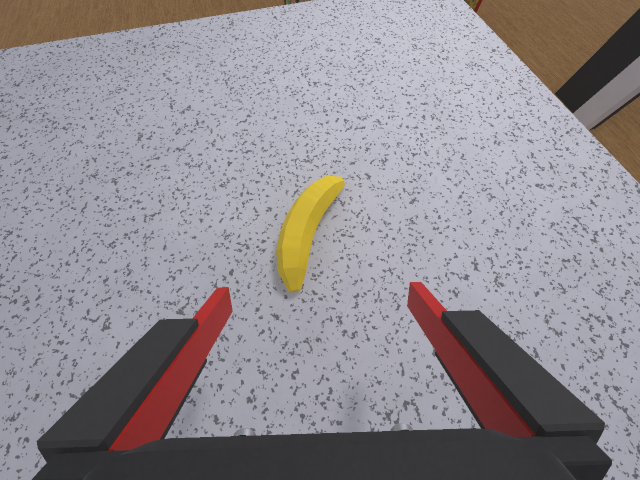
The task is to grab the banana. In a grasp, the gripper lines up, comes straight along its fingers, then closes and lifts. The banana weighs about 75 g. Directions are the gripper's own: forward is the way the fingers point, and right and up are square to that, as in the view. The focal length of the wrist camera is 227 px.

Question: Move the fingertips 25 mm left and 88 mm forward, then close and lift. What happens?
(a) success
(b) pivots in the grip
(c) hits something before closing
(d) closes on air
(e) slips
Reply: a
